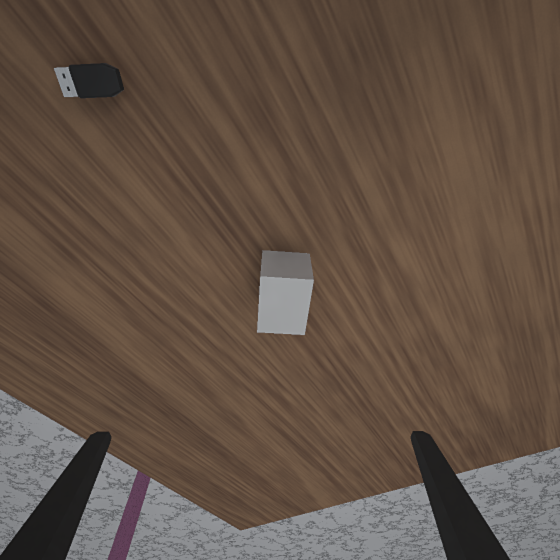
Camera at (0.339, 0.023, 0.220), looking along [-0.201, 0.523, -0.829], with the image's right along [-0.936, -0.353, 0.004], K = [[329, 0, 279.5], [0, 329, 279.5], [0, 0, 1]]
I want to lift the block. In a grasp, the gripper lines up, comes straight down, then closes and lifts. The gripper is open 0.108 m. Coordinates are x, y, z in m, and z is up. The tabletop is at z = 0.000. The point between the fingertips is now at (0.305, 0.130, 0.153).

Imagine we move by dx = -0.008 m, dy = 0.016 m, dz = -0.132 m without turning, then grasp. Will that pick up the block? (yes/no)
yes

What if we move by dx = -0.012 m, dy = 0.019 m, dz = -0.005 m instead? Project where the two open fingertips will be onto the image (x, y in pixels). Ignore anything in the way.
(141, 453) and (405, 452)

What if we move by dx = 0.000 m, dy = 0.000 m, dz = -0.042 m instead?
(148, 347) and (381, 348)
